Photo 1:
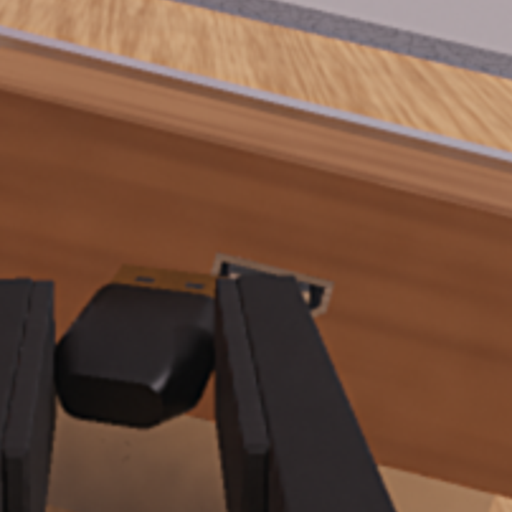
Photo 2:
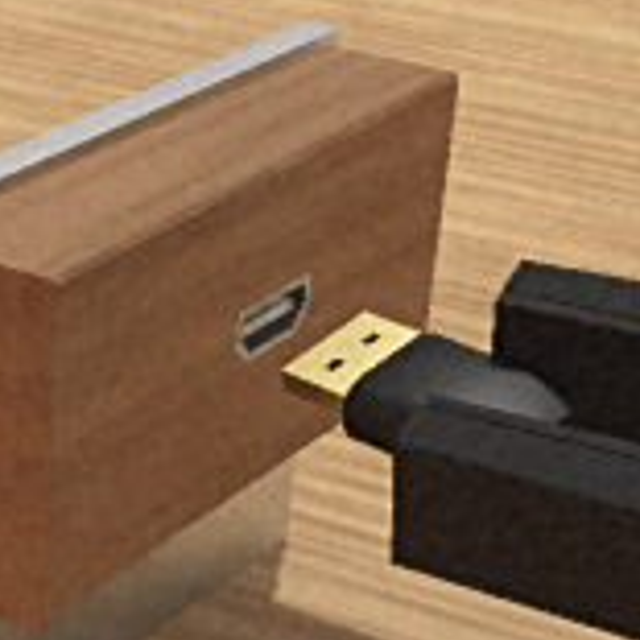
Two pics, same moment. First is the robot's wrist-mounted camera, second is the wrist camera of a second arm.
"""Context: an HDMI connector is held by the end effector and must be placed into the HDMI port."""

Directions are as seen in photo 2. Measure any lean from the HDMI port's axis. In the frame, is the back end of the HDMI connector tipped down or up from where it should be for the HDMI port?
down
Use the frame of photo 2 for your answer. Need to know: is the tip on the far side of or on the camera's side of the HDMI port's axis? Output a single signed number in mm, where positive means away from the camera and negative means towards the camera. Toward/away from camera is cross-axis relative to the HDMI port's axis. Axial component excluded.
-13.2
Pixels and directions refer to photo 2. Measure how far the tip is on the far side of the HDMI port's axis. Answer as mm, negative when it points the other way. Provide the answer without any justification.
-13.2
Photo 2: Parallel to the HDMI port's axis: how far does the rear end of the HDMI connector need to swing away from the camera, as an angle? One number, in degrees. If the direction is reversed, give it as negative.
9
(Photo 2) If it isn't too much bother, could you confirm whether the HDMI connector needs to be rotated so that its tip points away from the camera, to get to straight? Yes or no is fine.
No
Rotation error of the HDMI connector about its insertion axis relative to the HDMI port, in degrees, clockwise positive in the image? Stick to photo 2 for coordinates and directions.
-12
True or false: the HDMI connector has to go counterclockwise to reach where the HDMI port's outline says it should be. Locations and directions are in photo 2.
False.
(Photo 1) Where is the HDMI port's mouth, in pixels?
(269, 290)
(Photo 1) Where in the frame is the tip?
(177, 287)
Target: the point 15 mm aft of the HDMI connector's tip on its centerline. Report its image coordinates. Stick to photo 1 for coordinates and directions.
(146, 338)
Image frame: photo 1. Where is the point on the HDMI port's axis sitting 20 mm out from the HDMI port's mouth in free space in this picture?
(273, 363)
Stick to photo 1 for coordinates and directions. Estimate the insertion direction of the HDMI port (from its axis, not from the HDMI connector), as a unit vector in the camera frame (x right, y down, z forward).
[0.07, -0.18, 0.98]
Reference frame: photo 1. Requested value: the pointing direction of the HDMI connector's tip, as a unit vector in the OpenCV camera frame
[0.24, -0.14, 0.96]
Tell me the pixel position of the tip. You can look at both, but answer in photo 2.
(322, 357)
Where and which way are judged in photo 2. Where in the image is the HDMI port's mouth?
(272, 319)
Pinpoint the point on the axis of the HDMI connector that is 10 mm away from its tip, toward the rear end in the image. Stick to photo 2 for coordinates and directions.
(395, 386)
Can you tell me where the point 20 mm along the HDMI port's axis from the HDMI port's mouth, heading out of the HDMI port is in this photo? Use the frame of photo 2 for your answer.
(426, 364)
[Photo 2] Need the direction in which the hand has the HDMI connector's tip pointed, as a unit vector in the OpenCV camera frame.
[-0.67, -0.38, 0.63]
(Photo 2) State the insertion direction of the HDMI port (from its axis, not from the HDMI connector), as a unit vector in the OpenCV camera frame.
[-0.79, -0.31, 0.52]
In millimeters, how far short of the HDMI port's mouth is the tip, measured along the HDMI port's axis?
13.6 mm
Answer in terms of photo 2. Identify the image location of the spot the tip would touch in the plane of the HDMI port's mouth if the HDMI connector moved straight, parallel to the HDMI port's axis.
(217, 325)
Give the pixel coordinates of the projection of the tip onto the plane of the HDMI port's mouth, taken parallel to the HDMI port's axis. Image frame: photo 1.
(183, 244)
